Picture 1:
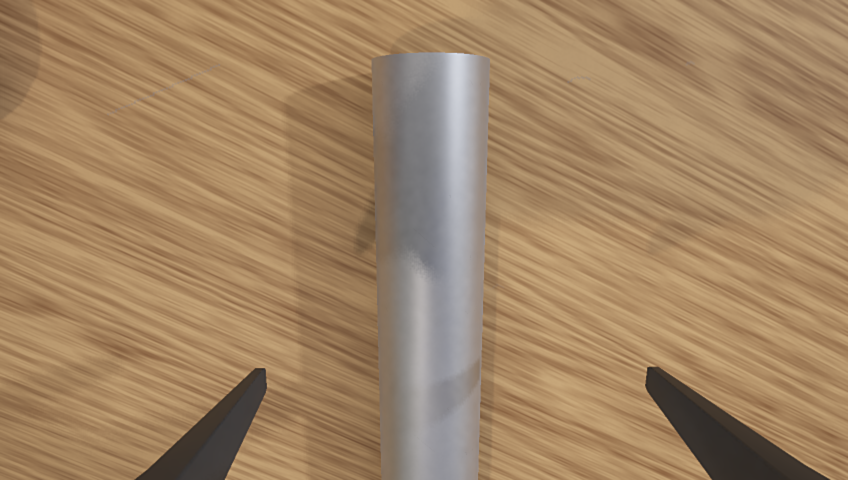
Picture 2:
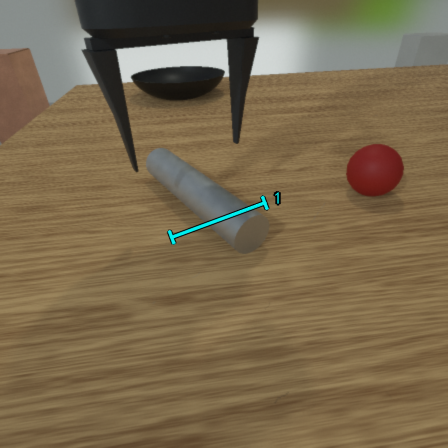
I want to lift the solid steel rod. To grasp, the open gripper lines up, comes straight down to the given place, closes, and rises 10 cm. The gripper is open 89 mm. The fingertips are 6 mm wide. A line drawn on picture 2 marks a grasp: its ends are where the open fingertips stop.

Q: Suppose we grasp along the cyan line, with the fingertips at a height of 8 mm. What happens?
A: It swings in the fingers, since they grip too far from its center of mass.

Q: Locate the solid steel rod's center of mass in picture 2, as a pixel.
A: (197, 191)
